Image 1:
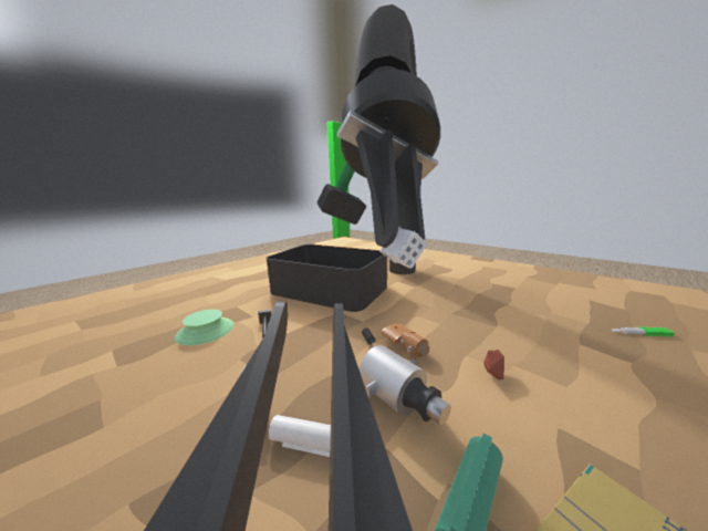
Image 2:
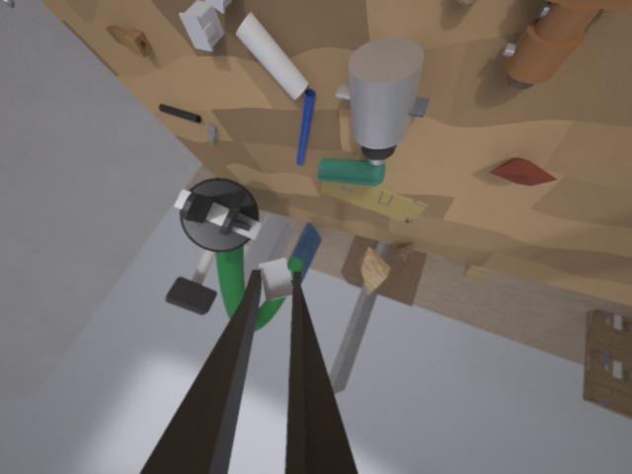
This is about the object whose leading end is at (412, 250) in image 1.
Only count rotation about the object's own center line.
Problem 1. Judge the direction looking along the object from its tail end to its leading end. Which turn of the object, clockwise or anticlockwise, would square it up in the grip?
Clockwise
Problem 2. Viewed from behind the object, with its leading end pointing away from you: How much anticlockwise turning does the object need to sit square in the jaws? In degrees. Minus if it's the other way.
-16
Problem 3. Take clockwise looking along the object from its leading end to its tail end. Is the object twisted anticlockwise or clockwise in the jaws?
Clockwise
